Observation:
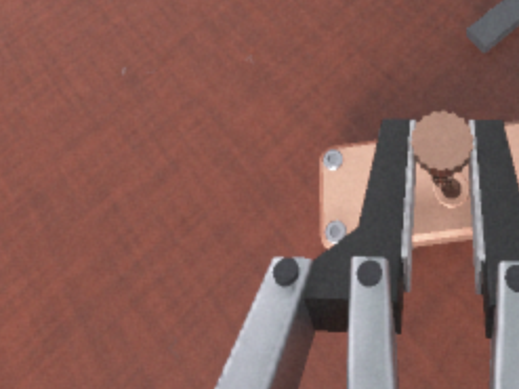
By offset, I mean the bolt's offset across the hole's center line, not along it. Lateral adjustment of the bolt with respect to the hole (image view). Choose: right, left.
Right

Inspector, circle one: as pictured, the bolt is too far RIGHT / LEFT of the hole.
Left

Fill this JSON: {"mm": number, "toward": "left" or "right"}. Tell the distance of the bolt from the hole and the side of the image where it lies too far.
{"mm": 3, "toward": "left"}

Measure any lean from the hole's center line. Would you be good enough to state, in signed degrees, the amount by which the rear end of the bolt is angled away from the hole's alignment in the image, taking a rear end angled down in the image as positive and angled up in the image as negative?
-6.4°

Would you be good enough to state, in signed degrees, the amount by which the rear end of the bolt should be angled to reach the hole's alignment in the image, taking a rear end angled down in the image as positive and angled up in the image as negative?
+6.4°

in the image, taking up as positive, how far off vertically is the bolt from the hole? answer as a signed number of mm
-1 mm

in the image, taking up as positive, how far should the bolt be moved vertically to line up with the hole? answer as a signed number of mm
+1 mm
